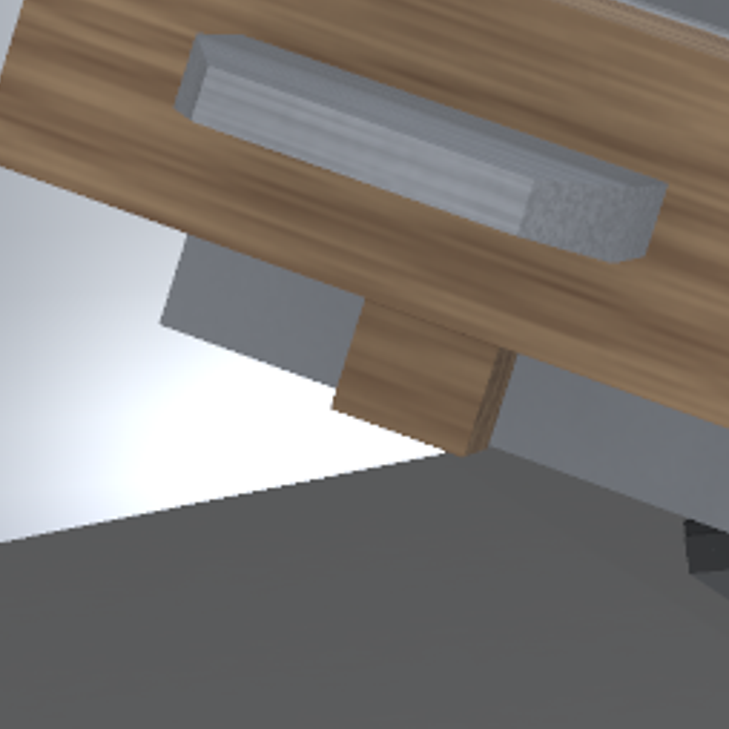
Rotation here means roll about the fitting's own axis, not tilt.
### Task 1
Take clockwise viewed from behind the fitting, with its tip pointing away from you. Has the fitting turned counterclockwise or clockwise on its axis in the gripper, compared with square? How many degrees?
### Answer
counterclockwise, 26°
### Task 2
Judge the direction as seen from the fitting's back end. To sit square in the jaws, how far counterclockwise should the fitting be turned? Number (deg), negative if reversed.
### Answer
-26
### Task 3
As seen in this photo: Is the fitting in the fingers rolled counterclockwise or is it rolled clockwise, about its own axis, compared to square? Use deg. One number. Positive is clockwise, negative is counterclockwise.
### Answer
+26
